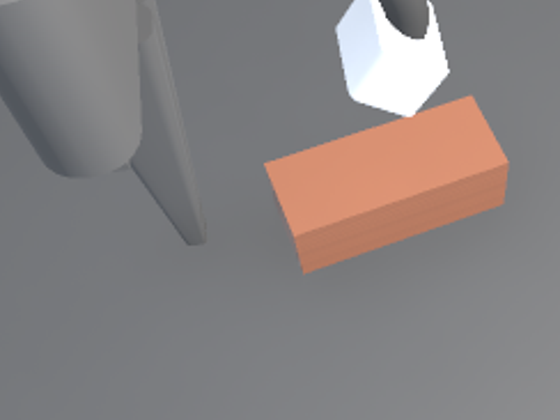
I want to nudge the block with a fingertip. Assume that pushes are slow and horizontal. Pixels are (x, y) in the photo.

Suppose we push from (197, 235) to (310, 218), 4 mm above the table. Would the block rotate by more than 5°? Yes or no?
No
